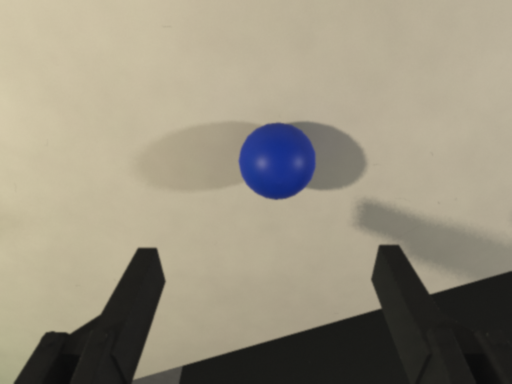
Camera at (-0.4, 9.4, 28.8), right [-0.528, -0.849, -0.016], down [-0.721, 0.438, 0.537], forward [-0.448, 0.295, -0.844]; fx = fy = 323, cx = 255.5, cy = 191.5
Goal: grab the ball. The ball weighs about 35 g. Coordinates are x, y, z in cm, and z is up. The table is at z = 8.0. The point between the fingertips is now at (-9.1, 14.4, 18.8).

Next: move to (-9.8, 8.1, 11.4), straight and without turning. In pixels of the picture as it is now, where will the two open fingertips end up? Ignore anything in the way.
(286, 138) and (447, 135)

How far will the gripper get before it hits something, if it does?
About 8.1 cm

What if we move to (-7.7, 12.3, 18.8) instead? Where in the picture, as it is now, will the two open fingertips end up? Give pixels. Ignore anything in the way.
(179, 223) and (414, 219)

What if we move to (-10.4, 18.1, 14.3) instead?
(148, 248) and (300, 246)

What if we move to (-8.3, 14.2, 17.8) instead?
(159, 236) and (365, 233)

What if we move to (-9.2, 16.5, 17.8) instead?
(133, 269) and (325, 267)
